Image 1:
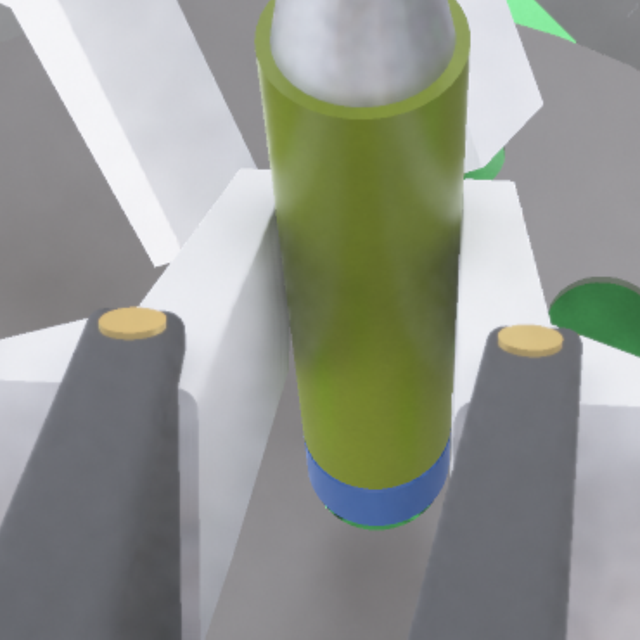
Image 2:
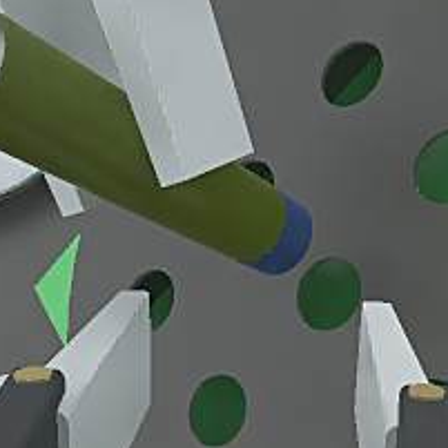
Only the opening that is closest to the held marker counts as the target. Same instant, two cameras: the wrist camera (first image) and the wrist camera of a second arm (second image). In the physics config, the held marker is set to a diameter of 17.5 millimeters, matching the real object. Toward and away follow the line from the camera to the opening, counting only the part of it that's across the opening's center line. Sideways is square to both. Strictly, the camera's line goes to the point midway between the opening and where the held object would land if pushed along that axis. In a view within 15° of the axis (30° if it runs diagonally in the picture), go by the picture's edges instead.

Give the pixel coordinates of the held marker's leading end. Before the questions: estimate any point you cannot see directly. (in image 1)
(378, 462)

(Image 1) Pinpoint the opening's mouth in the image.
(378, 468)

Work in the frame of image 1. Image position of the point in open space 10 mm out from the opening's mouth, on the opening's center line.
(377, 435)

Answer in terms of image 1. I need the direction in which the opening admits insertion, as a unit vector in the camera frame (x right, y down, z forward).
[-0.06, 0.60, 0.79]

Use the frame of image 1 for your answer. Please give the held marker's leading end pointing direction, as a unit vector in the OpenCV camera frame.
[-0.06, 0.61, 0.79]

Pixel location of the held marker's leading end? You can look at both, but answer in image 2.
(281, 238)

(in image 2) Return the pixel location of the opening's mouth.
(328, 293)

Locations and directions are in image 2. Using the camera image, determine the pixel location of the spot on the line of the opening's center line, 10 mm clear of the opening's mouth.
(305, 282)

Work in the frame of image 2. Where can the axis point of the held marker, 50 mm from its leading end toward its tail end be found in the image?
(113, 146)

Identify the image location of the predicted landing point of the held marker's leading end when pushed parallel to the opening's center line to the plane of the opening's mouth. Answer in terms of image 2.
(324, 262)

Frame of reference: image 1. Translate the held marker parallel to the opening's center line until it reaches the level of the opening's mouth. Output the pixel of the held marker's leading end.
(380, 524)

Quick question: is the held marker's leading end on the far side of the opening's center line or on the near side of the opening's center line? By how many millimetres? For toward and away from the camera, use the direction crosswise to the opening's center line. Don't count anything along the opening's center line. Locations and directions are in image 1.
near side, 8.1 mm

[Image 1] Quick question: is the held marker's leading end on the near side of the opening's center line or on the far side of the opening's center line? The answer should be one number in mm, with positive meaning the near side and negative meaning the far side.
8.1
